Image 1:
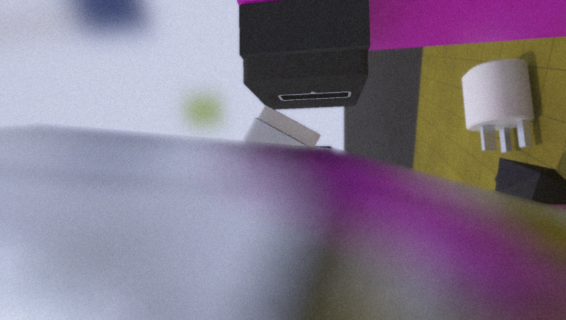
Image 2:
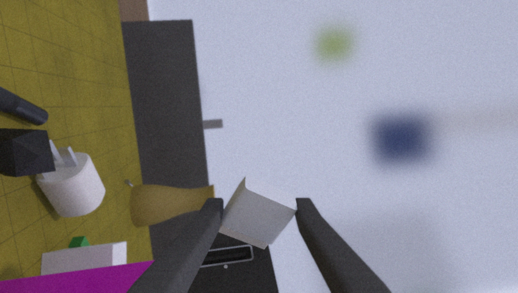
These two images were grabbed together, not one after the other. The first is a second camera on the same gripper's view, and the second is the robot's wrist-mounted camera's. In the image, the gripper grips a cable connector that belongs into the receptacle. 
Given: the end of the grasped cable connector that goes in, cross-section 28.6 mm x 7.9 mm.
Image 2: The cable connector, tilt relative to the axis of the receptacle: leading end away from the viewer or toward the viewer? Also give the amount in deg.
1° toward
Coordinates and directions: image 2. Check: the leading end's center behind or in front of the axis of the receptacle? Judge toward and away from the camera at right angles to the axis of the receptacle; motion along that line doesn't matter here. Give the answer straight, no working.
Behind
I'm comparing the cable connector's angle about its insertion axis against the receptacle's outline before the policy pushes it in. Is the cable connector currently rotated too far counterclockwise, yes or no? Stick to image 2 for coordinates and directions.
No.
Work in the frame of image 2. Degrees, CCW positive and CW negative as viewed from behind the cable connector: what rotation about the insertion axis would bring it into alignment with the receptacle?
9°
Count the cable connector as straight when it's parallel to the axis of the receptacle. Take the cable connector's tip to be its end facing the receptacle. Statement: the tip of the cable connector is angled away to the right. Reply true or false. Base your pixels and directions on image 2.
false
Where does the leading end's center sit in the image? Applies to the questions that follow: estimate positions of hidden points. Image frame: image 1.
(292, 120)
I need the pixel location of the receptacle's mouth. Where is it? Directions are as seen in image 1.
(314, 96)
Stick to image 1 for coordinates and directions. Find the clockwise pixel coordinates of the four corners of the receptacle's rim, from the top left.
(280, 95), (348, 91), (347, 96), (283, 100)
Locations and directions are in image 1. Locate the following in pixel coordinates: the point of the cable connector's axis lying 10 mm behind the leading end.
(282, 139)
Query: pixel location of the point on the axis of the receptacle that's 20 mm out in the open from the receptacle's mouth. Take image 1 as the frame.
(315, 141)
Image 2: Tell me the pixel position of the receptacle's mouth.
(225, 255)
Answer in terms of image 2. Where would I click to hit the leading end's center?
(241, 235)
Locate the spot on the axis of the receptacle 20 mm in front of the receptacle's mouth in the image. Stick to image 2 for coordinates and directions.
(222, 230)
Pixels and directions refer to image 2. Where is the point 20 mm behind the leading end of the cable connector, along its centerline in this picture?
(258, 210)
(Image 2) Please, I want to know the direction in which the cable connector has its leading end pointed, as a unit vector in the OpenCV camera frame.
[-0.48, 0.79, 0.38]
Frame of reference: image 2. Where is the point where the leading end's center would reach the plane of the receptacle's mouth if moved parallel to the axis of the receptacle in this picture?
(242, 247)
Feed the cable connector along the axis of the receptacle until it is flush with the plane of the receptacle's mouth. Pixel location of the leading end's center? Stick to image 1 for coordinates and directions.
(292, 99)
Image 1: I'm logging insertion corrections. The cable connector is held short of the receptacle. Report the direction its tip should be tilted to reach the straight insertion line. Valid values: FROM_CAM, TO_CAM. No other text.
FROM_CAM
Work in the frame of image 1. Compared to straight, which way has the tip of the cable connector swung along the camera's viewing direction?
Toward the camera
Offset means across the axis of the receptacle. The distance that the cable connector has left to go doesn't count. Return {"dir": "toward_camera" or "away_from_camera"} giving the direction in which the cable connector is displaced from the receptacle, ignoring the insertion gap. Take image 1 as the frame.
{"dir": "away_from_camera"}
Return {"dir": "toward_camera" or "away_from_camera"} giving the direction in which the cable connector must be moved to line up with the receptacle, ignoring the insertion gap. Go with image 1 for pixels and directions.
{"dir": "toward_camera"}
